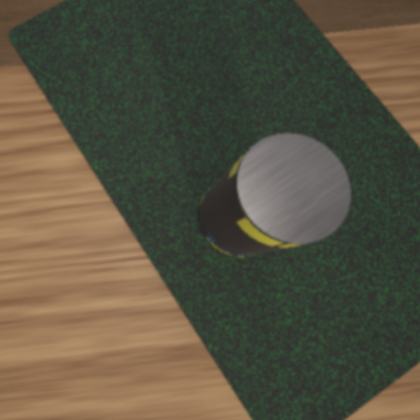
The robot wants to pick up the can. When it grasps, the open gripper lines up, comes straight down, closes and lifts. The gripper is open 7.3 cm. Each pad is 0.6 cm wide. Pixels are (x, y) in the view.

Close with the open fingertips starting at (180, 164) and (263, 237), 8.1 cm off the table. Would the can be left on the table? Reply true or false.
true
